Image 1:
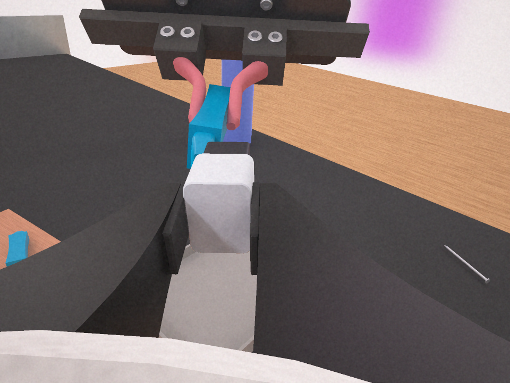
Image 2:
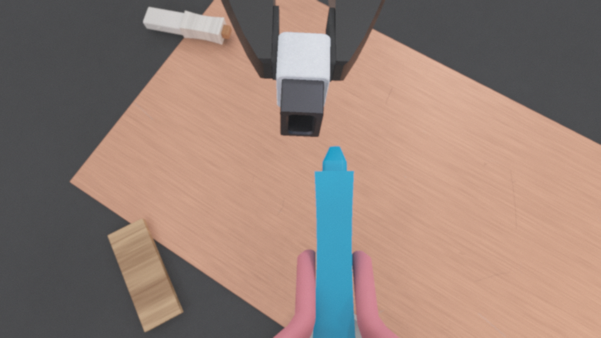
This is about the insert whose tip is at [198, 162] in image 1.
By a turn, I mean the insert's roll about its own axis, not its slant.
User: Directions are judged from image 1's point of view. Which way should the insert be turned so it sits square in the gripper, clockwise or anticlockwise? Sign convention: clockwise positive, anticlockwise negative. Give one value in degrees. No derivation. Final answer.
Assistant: -6
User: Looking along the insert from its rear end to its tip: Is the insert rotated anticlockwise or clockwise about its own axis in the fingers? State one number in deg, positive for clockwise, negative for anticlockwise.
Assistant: -6
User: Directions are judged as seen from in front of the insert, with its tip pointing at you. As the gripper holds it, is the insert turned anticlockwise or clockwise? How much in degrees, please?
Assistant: 6° clockwise
